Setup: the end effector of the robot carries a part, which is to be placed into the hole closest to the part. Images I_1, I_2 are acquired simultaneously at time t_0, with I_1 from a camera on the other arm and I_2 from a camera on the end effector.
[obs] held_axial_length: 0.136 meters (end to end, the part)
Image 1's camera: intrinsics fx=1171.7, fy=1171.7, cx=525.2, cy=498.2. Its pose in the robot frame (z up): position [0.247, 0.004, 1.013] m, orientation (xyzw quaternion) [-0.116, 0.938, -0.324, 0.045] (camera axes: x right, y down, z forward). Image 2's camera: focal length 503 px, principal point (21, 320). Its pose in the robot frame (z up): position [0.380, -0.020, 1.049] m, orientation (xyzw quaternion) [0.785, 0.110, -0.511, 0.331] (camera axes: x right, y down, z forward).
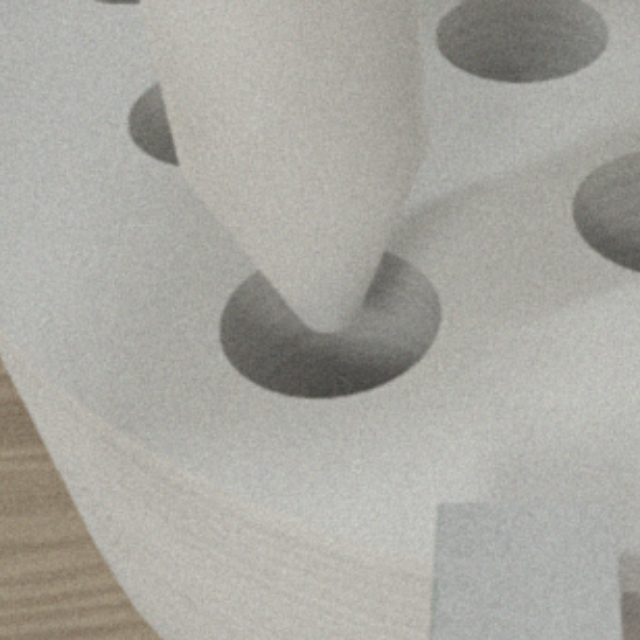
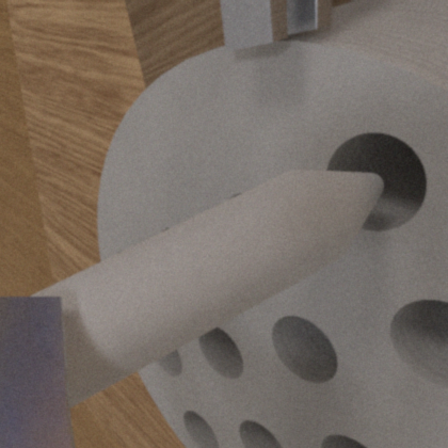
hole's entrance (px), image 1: (330, 317)
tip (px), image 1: (329, 314)
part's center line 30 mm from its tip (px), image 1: (298, 106)
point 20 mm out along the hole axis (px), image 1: (306, 191)
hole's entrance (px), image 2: (371, 183)
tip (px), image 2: (371, 184)
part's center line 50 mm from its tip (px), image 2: (235, 255)
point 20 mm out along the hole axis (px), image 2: (321, 208)
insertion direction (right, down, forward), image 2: [0.88, -0.41, 0.26]
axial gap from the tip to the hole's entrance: 0.3 mm
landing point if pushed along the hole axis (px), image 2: (372, 184)
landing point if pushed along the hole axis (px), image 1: (329, 316)
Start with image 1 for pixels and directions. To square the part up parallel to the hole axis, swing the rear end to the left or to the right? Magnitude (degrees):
left, 2°
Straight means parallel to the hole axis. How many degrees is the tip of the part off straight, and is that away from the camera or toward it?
2°, toward the camera
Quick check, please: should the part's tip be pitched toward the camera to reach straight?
No
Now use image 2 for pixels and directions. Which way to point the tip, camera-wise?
Away from the camera.
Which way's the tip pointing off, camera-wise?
Toward the camera.
